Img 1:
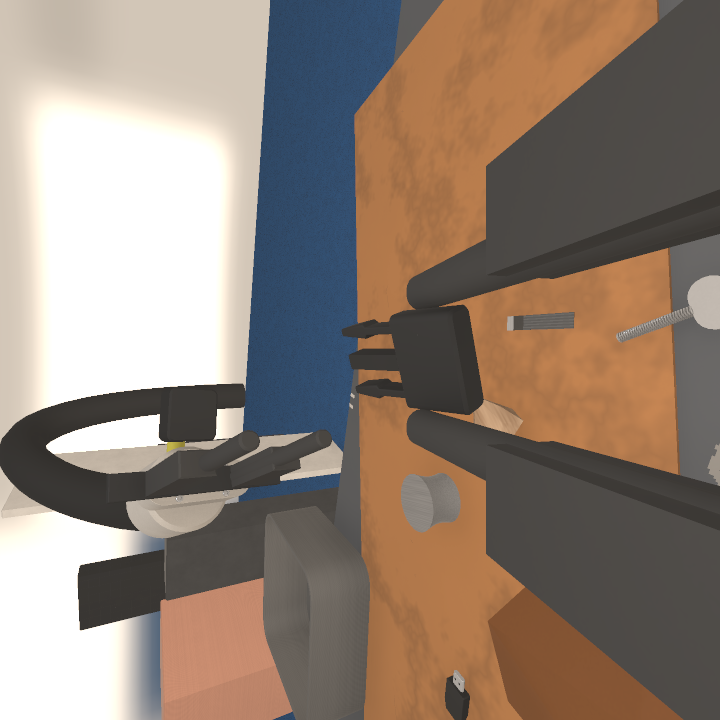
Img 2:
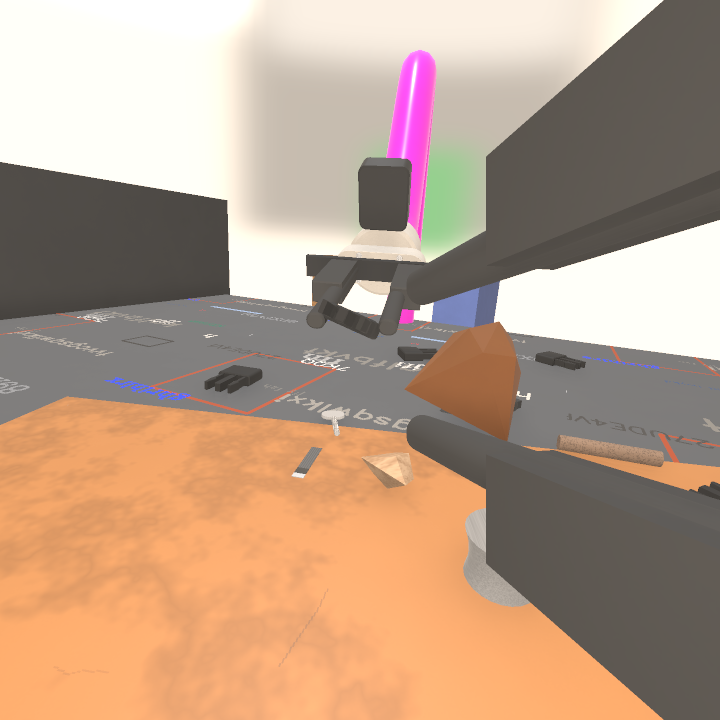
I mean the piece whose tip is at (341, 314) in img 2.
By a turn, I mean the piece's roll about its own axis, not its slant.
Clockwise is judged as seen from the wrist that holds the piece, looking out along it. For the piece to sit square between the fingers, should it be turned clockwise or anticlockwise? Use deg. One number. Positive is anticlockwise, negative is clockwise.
-19
